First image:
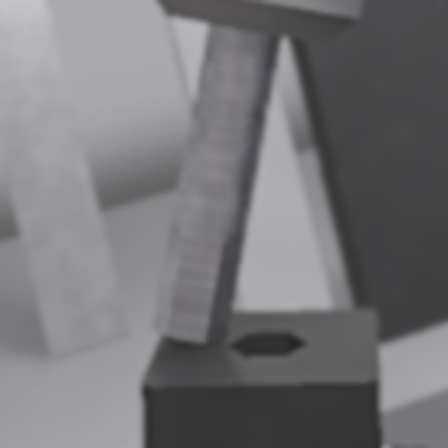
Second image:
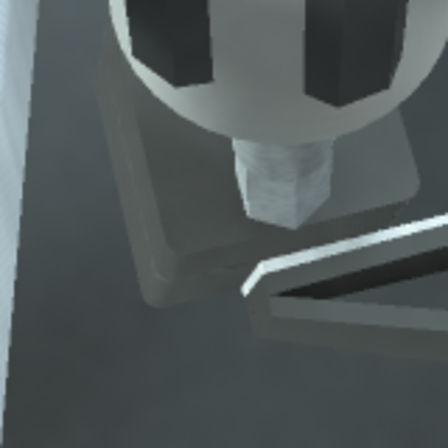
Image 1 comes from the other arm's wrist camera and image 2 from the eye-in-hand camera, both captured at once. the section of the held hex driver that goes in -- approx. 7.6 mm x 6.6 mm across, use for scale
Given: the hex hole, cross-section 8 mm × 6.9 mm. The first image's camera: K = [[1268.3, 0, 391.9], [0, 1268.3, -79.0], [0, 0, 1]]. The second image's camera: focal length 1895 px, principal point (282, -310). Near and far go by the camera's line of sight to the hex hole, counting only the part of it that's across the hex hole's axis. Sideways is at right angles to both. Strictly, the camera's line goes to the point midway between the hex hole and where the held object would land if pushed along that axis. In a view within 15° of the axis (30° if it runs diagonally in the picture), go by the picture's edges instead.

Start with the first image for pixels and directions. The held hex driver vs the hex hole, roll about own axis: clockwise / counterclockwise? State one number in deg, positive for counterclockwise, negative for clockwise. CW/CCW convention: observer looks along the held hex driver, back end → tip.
-1
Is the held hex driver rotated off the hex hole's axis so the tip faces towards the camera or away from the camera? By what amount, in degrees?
towards, 5°
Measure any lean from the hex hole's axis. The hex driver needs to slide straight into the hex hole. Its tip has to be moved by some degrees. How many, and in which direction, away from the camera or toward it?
5 degrees, away from the camera.
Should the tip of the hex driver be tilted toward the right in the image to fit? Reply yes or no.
yes
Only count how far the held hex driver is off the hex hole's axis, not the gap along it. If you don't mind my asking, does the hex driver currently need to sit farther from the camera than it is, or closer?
closer
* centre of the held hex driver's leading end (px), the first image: (188, 336)
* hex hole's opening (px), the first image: (267, 344)
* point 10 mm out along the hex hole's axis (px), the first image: (266, 242)
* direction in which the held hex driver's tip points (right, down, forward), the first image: [-0.17, 0.98, -0.09]
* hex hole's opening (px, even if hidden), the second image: (263, 92)
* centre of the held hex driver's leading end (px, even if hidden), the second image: (282, 186)
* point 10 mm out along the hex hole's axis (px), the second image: (281, 55)
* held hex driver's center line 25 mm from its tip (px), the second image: (282, 41)
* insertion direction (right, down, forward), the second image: [-0.14, 0.46, 0.87]
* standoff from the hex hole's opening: 0.8 mm
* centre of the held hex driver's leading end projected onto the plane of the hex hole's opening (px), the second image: (281, 188)
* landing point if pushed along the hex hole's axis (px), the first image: (189, 343)
